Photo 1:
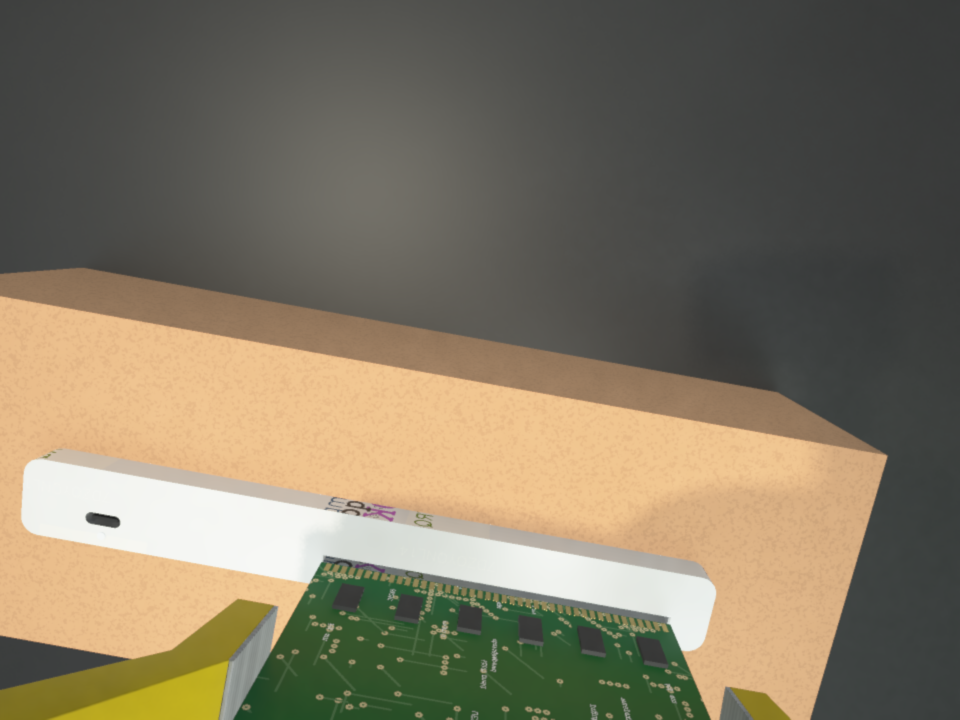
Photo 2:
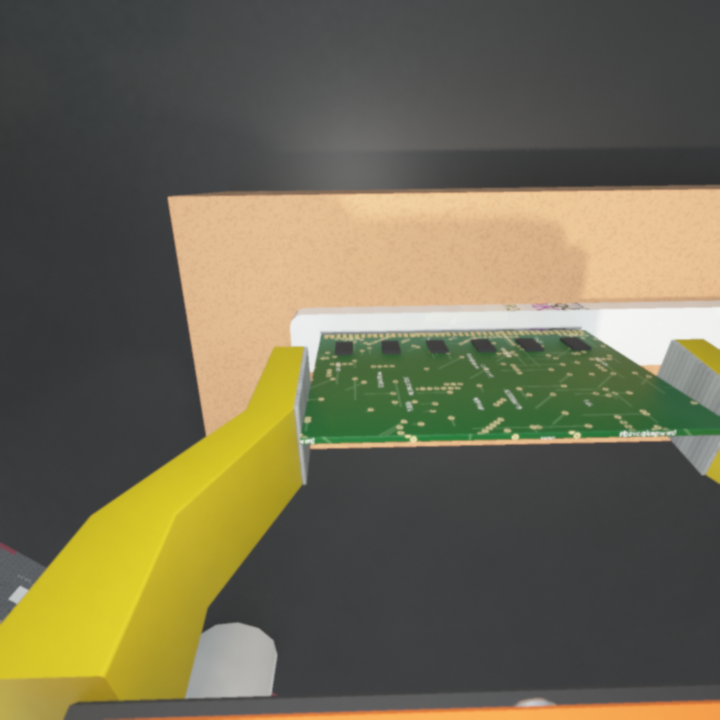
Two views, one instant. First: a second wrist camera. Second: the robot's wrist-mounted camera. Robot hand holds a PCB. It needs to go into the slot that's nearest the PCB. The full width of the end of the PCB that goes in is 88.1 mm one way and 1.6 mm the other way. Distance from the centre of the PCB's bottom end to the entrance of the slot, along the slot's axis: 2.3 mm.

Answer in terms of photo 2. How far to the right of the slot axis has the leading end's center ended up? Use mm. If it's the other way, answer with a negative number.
0.0
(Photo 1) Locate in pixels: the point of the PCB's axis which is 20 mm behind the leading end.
[494, 642]
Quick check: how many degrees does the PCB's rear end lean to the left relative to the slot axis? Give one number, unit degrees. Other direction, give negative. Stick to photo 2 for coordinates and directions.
0
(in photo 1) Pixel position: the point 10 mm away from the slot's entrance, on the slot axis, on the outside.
[494, 611]
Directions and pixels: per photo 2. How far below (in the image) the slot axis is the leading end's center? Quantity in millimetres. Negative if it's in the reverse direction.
-0.1
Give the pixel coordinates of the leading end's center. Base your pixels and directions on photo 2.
[453, 334]
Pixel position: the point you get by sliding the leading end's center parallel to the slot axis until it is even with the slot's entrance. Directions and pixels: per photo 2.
[451, 332]
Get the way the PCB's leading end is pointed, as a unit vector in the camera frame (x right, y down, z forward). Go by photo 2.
[-0.02, -0.37, 0.93]
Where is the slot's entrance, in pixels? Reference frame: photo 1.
[495, 590]
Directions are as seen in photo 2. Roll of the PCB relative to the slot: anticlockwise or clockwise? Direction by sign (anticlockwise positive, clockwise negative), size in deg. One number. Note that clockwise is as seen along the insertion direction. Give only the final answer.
0
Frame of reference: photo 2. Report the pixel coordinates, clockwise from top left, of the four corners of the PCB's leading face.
[327, 334], [578, 329], [577, 334], [327, 339]
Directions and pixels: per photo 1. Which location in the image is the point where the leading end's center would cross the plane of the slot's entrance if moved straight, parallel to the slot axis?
[495, 590]
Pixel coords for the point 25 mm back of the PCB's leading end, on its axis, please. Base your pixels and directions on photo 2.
[471, 362]
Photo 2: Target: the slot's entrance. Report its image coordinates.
[451, 332]
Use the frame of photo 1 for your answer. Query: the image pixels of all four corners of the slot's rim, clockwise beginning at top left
[329, 557], [662, 616], [660, 624], [328, 564]
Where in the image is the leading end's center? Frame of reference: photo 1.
[495, 595]
